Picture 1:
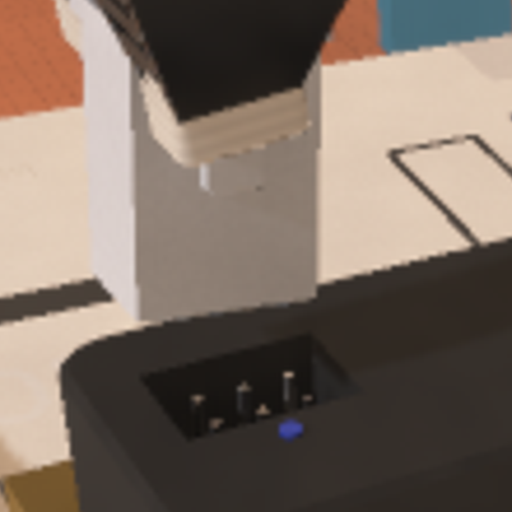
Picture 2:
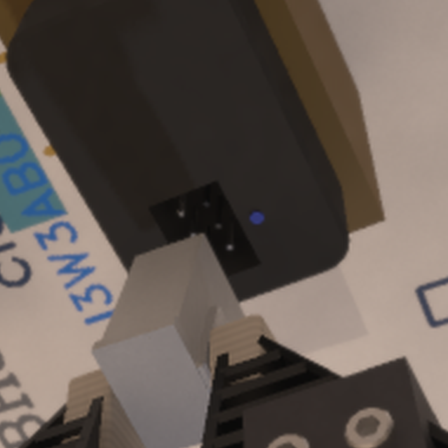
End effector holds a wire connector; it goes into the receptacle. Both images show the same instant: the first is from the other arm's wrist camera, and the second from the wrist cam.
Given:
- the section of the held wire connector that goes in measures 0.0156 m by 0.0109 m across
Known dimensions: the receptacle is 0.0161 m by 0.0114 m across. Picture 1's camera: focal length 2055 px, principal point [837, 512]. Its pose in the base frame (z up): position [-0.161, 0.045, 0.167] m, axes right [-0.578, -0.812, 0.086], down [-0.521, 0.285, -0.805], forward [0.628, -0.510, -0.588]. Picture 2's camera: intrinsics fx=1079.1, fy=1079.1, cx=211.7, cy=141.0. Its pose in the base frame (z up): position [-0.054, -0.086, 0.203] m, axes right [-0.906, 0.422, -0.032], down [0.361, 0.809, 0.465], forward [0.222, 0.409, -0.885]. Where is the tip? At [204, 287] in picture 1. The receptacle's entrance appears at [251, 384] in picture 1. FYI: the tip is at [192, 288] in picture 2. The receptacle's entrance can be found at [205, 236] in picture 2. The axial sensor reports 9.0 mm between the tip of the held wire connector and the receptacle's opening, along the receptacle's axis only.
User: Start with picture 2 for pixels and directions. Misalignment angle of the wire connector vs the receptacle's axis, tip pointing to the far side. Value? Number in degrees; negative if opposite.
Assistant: 4
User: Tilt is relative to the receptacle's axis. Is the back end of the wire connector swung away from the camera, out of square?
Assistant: No
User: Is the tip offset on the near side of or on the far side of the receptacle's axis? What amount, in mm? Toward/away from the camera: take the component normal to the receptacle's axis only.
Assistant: 3.3 mm to the far side
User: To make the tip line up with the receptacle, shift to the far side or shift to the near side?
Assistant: near side
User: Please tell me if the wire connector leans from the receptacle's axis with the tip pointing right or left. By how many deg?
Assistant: 6° right
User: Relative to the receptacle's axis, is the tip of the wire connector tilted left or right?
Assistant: right
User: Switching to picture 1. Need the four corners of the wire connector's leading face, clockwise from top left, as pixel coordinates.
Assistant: [91, 274], [266, 252], [317, 301], [137, 326]
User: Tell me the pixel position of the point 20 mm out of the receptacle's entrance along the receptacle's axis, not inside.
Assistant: [231, 179]
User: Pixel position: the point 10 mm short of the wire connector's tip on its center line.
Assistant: [203, 177]
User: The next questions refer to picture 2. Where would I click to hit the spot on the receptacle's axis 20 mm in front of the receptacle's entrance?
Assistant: [199, 317]
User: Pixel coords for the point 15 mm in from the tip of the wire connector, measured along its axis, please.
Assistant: [175, 347]
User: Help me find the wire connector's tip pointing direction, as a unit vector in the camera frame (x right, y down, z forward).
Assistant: [0.14, -0.39, 0.91]
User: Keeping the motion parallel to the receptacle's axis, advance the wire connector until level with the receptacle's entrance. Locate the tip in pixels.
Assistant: [195, 253]
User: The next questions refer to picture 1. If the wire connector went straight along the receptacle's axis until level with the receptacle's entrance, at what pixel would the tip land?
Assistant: [214, 376]
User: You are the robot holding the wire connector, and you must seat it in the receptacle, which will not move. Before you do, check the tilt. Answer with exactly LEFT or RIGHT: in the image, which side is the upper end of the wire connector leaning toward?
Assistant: RIGHT
